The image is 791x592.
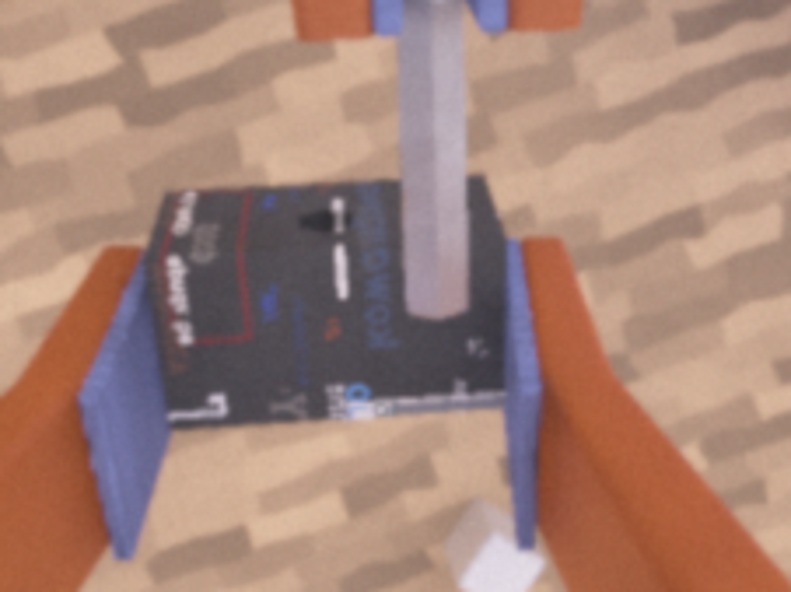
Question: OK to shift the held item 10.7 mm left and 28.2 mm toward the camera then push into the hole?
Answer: Not yet. That move goes the wrong way. Shift the held item 10.7 mm left and 28.2 mm away from the camera. Then push it straight in.
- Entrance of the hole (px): (325, 220)
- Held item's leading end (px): (436, 306)
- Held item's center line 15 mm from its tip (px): (432, 150)
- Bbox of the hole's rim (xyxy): [299, 209, 352, 232]
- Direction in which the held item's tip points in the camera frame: [0.02, 0.88, 0.47]
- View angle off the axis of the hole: 67°

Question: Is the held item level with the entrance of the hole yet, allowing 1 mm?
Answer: No
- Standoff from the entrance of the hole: 2.9 mm
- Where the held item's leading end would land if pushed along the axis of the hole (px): (437, 334)
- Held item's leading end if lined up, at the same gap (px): (324, 196)
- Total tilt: 0°
